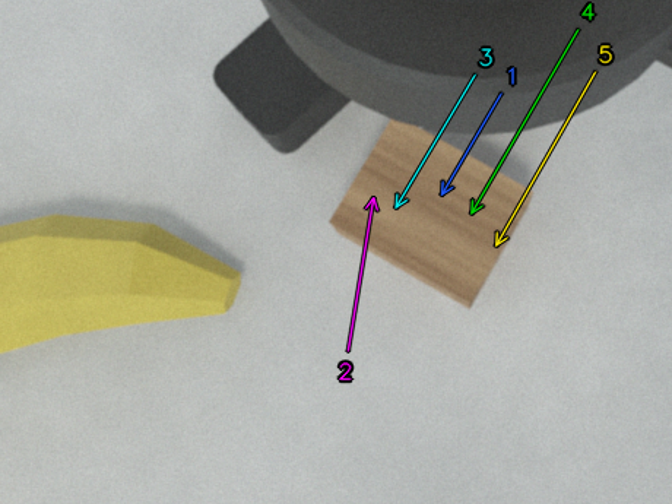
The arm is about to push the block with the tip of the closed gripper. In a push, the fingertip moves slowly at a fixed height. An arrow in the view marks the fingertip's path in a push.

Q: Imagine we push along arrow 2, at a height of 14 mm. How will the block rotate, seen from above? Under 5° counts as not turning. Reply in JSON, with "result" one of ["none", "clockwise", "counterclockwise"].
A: {"result": "clockwise"}
